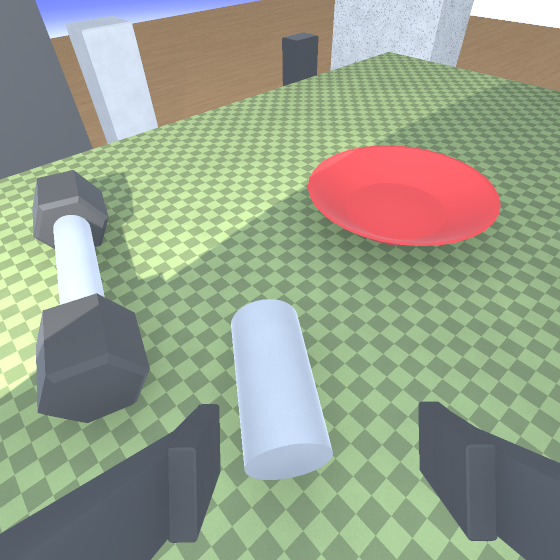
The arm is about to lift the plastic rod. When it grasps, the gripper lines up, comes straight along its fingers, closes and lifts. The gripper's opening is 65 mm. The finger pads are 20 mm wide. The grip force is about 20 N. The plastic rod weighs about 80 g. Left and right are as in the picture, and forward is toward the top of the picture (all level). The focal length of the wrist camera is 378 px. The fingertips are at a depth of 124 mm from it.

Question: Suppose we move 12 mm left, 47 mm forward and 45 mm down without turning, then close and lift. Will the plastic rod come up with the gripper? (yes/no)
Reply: yes

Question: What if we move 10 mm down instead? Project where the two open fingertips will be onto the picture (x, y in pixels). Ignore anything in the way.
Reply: (225, 450) and (412, 448)

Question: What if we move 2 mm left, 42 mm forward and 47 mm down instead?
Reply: (238, 392) and (370, 390)

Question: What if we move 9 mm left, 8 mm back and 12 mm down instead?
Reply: (195, 477) and (388, 475)

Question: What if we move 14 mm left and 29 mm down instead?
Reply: (194, 470) and (363, 468)

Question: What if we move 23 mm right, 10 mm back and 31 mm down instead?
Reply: (290, 500) and (468, 498)

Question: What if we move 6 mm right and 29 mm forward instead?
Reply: (244, 363) and (414, 361)

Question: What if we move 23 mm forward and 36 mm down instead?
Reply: (237, 419) and (385, 417)
